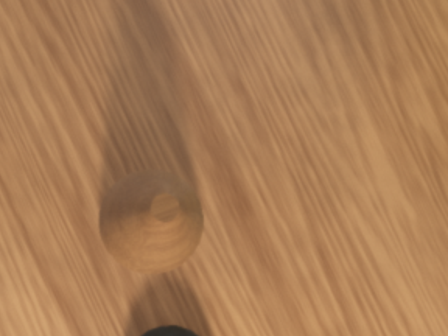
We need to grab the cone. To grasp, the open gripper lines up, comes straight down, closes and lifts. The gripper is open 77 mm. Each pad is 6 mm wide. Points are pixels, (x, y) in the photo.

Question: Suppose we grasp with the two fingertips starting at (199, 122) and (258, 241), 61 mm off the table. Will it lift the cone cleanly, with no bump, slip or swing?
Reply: No
